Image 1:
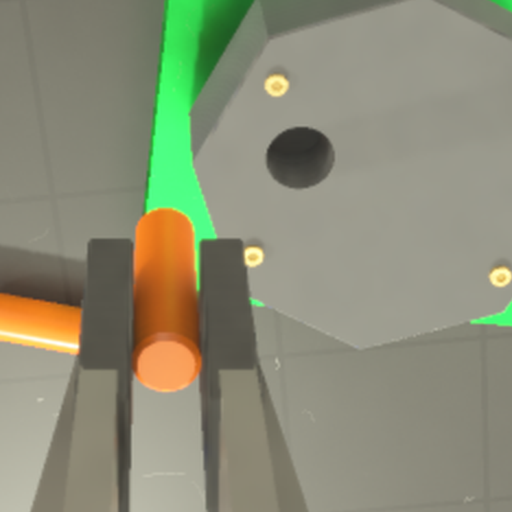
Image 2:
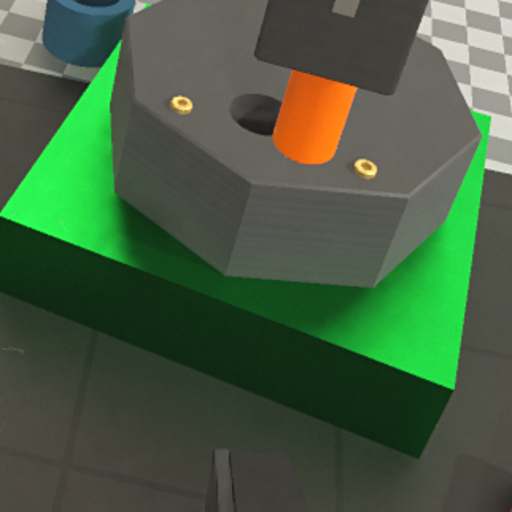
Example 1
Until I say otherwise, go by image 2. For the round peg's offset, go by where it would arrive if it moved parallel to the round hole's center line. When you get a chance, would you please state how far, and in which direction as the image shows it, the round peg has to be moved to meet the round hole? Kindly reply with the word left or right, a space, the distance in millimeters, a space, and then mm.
left 8 mm
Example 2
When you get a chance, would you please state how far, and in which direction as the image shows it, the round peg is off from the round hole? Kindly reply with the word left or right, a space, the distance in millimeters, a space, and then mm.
right 8 mm
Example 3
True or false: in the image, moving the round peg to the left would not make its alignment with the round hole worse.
True
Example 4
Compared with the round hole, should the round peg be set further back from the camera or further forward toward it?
Further back
